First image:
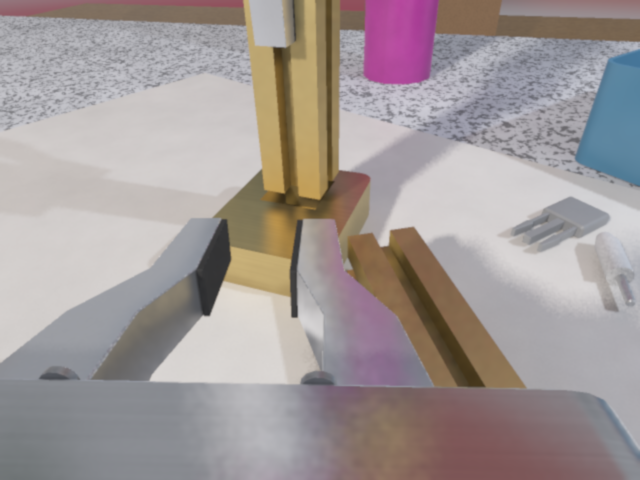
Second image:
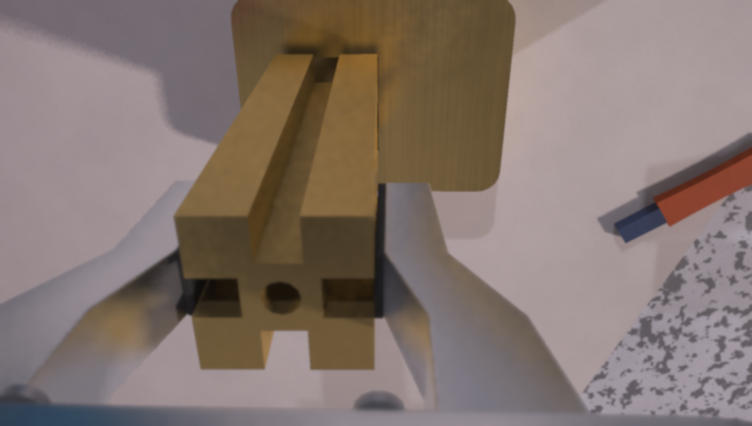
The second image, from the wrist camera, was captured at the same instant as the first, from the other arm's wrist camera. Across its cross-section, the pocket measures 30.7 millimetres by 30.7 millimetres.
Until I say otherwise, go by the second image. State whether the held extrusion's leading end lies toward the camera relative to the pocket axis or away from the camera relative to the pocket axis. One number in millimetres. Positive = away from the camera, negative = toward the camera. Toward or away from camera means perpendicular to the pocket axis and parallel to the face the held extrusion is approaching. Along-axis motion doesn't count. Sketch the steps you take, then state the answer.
The second image: tip at x=328, y=103, pocket at x=330, y=105
The first image: tip at x=302, y=180, pocket at x=298, y=190
Let g be the gap along the axis, d the offset away from the second image's camera, and s the offset to the right in the second image
s ≈ -0.8 mm
In the second image it looks -0.3 mm out along the axis: 0.33 g + 0.94 d + 0.01 s = -0.3
In the first image it looks 5.1 mm out along the axis: 0.87 g + 0.33 d - 0.37 s = 5.1
Solving: g = 6.5 mm, d = -2.6 mm
So: -2.6
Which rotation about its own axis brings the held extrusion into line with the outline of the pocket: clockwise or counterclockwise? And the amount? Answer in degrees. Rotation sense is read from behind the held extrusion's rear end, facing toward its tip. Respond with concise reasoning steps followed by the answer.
Across its tip, its midline runs from x=279, y=103 to x=377, y=103
Matched to the pocket, that would run from x=279, y=103 to x=377, y=103
So it's rolled about 0°
So: 0°
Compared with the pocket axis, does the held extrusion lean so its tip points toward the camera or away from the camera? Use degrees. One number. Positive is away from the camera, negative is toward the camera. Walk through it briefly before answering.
Tip at x=328, y=103
50 mm back along its center line: x=312, y=169
If it were straight, that would be at x=308, y=171
The difference has a component of 3.5 px toward the camera
At about 3.83 px/mm, that's 3.5 / 3.83 = 0.9 mm
Its rear end leans asin(0.9 / 50) = 1° that way, so its tip points away from the camera
So: 1
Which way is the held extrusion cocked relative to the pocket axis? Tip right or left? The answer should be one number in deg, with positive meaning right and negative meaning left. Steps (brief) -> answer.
Tip at x=328, y=103
50 mm back along its center line: x=312, y=169
If it were straight, that would be at x=308, y=171
The difference has a component of 3.6 px right
At about 4.28 px/mm, that's 3.6 / 4.28 = 0.8 mm
Its rear end leans asin(0.8 / 50) = 1° that way, so its tip points left
So: -1
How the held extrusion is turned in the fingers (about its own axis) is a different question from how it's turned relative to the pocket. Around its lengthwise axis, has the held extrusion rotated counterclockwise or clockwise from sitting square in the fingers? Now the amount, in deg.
0°
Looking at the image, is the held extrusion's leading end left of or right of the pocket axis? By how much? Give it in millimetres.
0.8 mm left
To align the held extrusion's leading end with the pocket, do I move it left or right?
right
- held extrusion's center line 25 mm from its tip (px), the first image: x=300, y=135
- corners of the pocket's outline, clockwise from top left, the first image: x=283, y=173, x=335, y=181, x=315, y=209, x=259, y=199
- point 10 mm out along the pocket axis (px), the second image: x=327, y=115
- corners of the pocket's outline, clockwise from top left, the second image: x=279, y=56, x=378, y=57, x=378, y=150, x=286, y=149
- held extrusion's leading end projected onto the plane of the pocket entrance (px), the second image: x=330, y=96
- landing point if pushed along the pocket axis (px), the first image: x=303, y=191
